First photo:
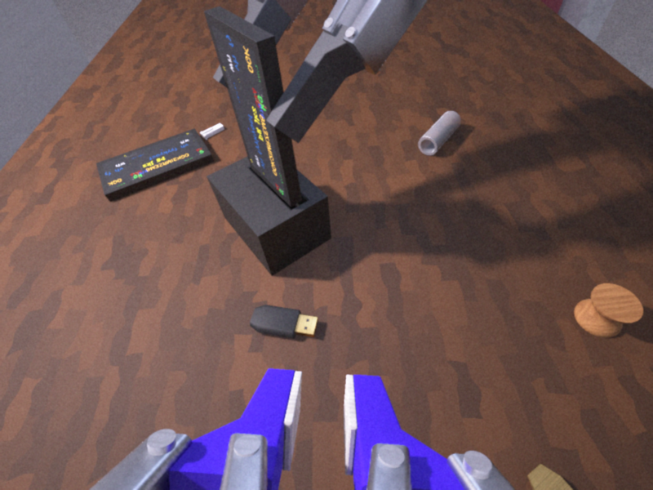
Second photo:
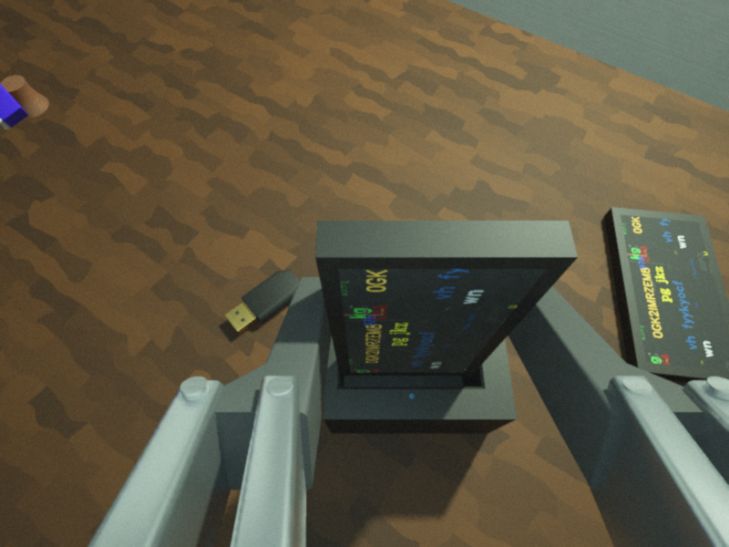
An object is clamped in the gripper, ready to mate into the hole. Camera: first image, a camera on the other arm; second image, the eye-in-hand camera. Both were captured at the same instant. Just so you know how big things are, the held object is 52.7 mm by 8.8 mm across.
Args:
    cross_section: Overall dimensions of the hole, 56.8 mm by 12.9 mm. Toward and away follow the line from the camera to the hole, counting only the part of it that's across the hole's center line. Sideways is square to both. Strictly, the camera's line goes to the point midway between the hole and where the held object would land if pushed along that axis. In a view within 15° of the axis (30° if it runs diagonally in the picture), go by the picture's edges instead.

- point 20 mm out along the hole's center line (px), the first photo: (270, 159)
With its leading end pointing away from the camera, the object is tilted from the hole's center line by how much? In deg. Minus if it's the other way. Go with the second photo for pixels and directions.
0
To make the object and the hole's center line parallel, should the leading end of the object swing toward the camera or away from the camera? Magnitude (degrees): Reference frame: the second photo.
0°
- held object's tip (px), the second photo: (405, 364)
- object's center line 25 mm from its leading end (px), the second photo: (411, 345)
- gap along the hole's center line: 2.0 mm
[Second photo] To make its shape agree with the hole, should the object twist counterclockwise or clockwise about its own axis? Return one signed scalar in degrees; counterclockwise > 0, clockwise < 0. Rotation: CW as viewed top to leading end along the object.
0
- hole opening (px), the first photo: (276, 182)
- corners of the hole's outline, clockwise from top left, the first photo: (248, 166), (263, 159), (307, 199), (291, 209)
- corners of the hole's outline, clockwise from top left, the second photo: (340, 354), (478, 354), (482, 386), (339, 386)
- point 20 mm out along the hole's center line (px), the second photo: (415, 356)
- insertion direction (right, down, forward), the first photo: [0.06, 0.61, 0.79]
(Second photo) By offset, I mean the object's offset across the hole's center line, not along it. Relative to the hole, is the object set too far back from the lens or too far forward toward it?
Too far back from the lens, 1.0 mm.
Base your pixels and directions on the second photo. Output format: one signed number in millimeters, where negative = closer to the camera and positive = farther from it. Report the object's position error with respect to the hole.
1.0
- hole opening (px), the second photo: (410, 370)
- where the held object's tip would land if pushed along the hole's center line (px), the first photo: (275, 185)
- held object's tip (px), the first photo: (275, 183)
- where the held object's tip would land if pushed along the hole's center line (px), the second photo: (405, 365)
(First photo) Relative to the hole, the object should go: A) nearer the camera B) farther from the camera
B
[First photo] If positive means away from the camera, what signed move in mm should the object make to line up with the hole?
+2.7 mm
